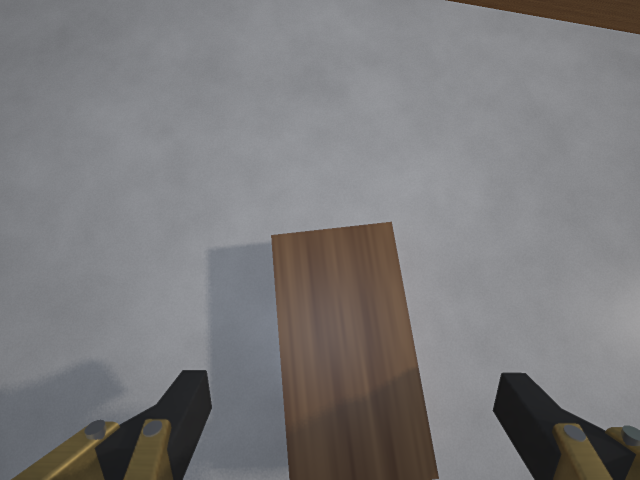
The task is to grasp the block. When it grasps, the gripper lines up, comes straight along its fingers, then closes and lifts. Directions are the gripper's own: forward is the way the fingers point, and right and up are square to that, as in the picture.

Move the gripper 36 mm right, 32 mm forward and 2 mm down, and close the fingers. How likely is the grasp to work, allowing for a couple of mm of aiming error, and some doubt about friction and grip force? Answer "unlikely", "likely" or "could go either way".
unlikely

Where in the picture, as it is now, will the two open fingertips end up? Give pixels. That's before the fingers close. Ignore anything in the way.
(317, 338) and (543, 340)

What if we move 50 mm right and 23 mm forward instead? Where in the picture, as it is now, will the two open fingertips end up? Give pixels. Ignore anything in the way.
(349, 347) and (591, 349)

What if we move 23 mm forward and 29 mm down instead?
(234, 402) and (458, 404)

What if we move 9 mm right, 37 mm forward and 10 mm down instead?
(258, 346) and (472, 347)
